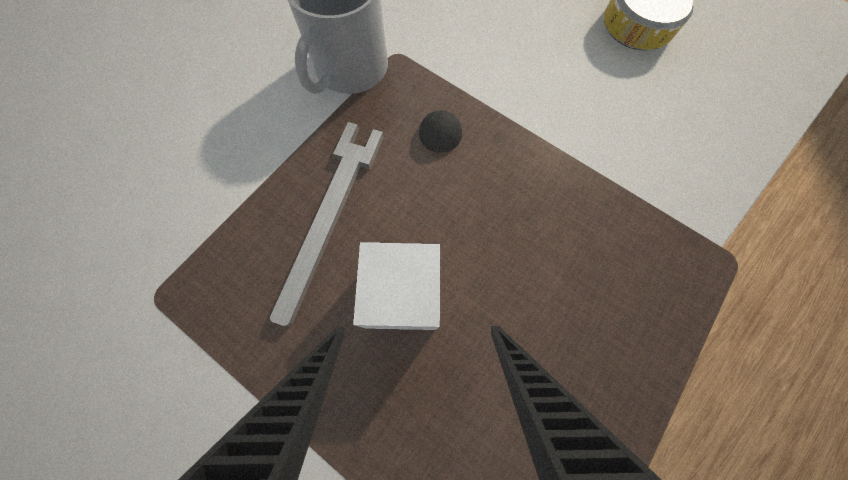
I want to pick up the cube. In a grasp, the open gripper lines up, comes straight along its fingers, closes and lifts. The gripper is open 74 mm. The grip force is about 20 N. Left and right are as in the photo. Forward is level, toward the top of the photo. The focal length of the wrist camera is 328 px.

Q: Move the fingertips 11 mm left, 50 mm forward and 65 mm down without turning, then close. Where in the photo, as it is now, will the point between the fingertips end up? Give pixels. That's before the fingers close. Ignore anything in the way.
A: (403, 262)

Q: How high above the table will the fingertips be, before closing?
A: 59 mm

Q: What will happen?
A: It's held firmly, and lifts cleanly.

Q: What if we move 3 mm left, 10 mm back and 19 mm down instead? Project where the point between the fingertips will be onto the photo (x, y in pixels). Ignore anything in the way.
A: (412, 350)

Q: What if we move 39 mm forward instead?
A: (418, 256)

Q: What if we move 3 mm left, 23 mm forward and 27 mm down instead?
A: (414, 292)

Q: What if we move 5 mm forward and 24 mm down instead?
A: (418, 322)

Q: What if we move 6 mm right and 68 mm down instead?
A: (426, 333)

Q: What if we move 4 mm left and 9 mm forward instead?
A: (410, 311)

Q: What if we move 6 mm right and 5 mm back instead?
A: (430, 340)

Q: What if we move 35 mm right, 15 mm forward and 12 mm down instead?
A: (480, 302)
